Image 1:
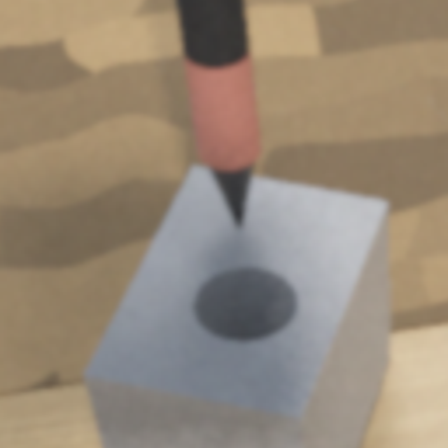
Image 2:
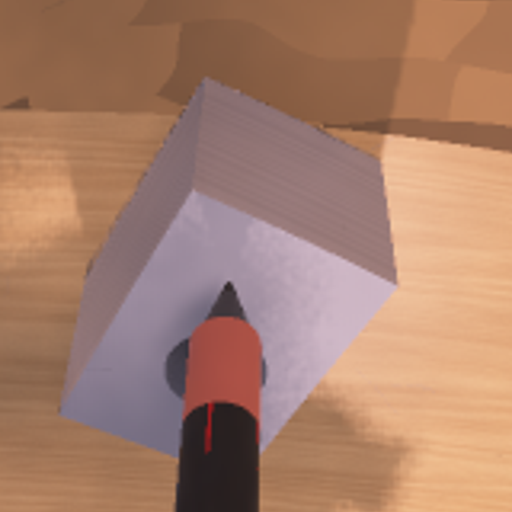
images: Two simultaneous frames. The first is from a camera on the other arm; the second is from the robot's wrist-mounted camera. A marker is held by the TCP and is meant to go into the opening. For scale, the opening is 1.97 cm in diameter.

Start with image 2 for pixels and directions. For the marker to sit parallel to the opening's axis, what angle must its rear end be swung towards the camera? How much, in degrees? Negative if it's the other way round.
-2

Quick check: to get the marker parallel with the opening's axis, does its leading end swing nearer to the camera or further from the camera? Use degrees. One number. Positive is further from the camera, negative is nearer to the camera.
-2

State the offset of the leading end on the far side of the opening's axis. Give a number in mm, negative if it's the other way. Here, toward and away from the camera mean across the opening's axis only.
-21.3
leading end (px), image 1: [239, 226]
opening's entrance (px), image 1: [245, 303]
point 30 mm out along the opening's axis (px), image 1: [230, 184]
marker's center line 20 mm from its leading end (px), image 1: [229, 145]
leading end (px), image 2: [228, 284]
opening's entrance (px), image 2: [215, 371]
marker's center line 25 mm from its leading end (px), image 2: [224, 367]
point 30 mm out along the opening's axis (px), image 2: [209, 481]
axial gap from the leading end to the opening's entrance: 0.2 mm
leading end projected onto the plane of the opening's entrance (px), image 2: [229, 283]
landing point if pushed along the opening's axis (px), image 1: [239, 226]
